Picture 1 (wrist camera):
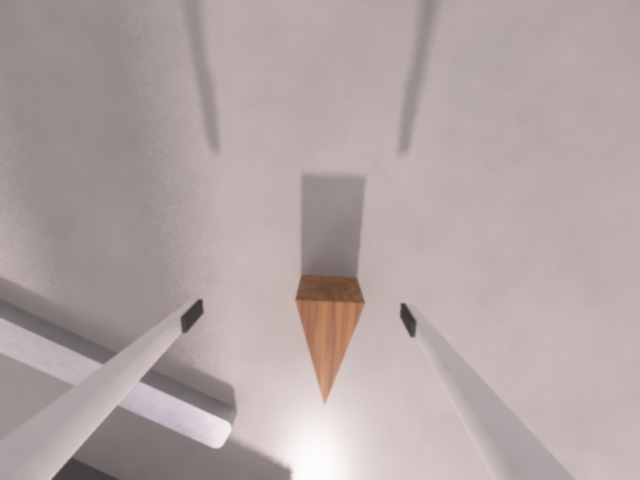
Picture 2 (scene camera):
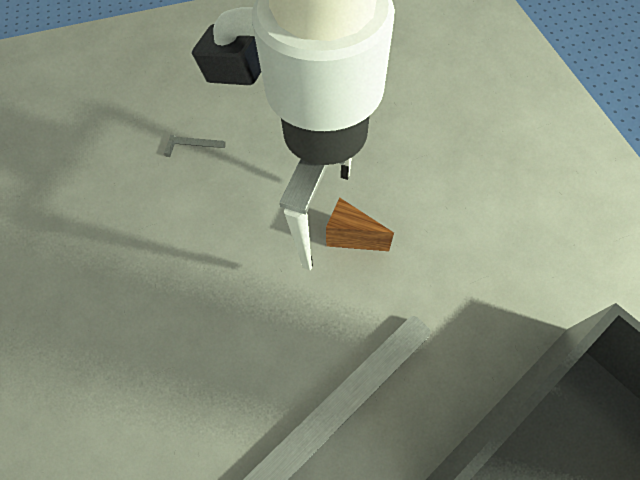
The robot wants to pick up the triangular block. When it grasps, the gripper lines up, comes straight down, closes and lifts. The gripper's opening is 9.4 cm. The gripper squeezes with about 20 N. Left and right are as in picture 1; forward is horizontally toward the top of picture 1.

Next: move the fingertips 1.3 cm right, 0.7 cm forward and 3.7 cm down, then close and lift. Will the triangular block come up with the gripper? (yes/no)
no
